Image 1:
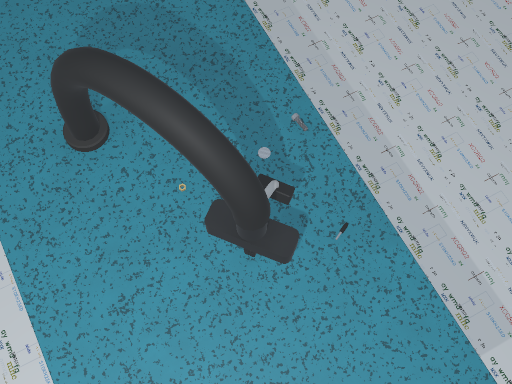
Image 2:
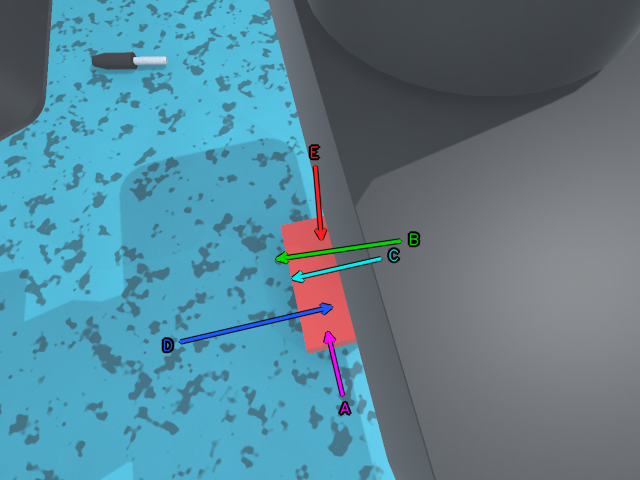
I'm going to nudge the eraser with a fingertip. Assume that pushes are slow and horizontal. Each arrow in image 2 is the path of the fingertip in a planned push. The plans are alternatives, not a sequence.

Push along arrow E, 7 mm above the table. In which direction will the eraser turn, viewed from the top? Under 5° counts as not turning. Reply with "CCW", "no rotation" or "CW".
no rotation

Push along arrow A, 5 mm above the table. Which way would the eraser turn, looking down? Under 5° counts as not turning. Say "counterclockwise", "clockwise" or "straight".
straight
